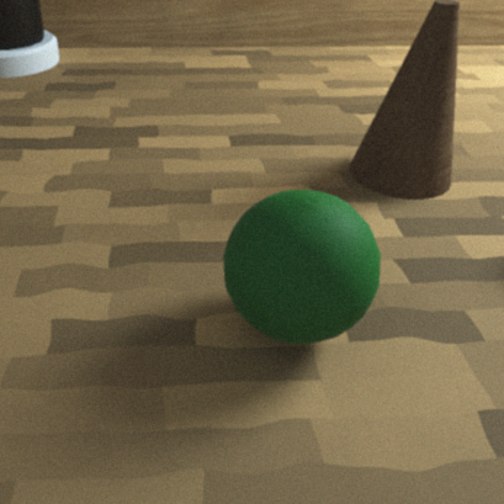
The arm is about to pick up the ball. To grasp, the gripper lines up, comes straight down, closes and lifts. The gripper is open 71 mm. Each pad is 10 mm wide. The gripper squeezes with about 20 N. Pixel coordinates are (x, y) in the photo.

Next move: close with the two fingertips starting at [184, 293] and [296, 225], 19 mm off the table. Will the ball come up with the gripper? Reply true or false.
false
